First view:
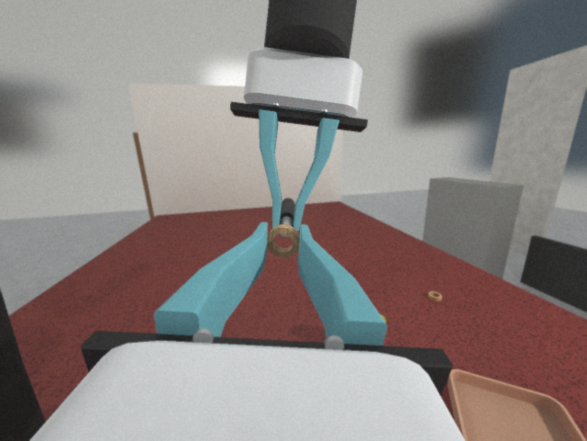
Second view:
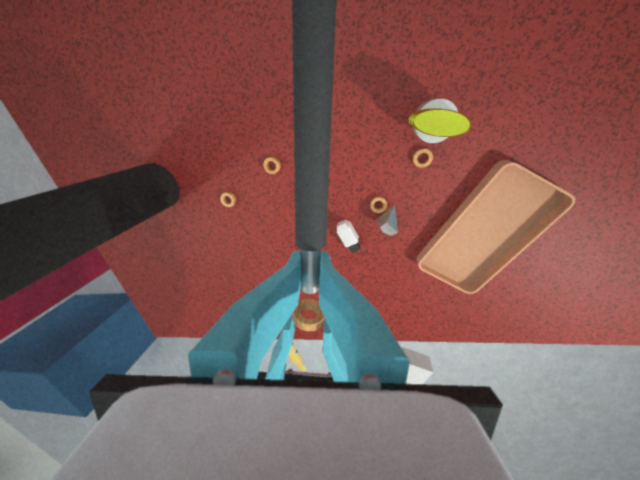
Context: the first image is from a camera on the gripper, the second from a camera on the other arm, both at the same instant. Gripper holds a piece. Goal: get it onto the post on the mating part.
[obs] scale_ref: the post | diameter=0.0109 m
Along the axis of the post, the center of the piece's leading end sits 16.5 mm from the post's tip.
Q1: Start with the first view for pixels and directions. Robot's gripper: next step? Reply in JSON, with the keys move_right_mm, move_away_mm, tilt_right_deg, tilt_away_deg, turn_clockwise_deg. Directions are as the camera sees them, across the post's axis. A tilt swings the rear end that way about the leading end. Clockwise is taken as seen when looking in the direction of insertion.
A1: {"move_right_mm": 0.3, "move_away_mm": -0.6, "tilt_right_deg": 7, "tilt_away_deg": -8, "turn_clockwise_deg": 0}
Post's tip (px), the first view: x=285, y=231
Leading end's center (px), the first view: x=284, y=239
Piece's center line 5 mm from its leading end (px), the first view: x=282, y=242
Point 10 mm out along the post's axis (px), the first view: x=284, y=235
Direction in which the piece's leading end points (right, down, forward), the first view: [0.12, -0.31, 0.94]
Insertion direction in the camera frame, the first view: [-0.01, -0.19, 0.98]
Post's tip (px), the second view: x=310, y=289
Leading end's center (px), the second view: x=309, y=310
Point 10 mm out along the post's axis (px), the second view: x=309, y=303
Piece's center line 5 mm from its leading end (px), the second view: x=308, y=316
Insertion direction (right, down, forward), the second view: [0.03, -0.91, -0.41]
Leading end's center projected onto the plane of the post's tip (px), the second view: x=309, y=289
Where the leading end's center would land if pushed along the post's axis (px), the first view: x=284, y=232
